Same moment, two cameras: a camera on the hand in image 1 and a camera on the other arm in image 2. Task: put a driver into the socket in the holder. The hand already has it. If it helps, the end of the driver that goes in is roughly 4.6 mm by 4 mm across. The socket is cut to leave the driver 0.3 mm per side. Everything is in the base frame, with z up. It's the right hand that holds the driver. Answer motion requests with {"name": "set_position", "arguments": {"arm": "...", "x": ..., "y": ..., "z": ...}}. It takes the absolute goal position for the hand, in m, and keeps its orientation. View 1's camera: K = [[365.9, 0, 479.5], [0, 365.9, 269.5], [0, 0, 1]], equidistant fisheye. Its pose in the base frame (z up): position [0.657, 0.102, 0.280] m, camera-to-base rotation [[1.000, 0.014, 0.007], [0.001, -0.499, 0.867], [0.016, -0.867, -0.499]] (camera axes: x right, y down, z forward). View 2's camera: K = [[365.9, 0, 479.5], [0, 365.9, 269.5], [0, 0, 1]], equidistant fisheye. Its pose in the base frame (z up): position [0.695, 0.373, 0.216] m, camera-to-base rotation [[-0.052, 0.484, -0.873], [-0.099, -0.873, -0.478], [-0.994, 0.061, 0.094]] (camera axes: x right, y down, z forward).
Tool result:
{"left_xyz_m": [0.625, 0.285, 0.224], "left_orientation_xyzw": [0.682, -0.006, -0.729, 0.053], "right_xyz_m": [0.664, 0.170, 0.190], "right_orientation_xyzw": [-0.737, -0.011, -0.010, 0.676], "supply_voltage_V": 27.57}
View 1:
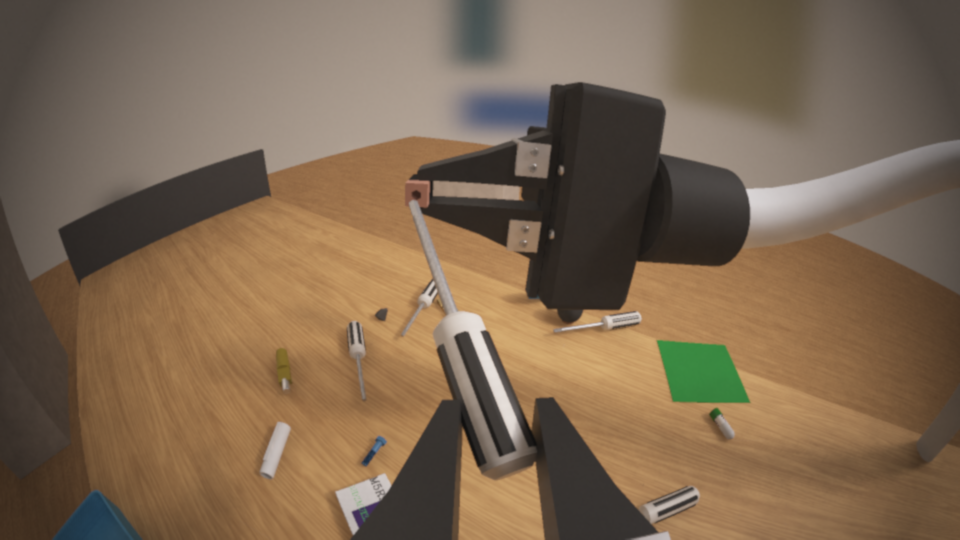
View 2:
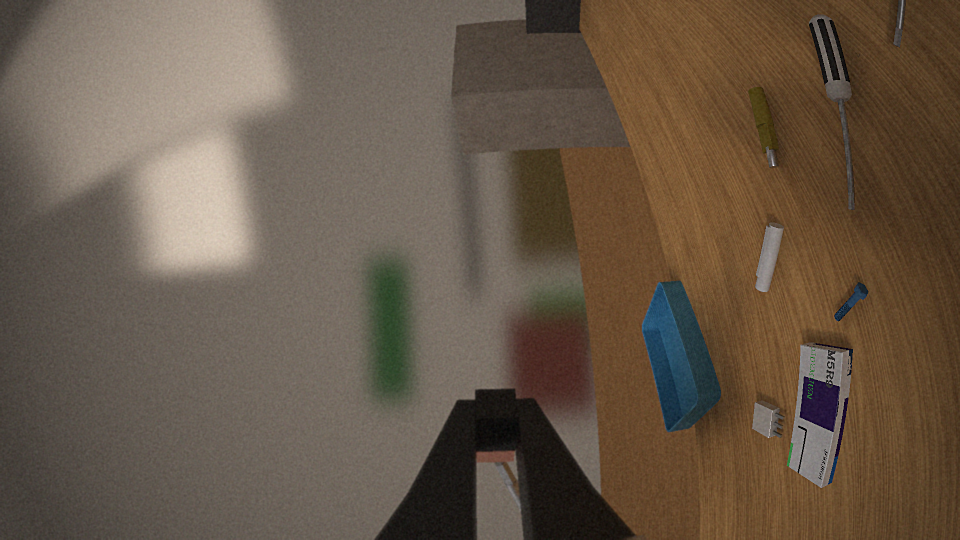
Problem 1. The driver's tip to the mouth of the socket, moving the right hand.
{"name": "set_position", "arguments": {"arm": "right", "x": 0.664, "y": 0.179, "z": 0.191}}
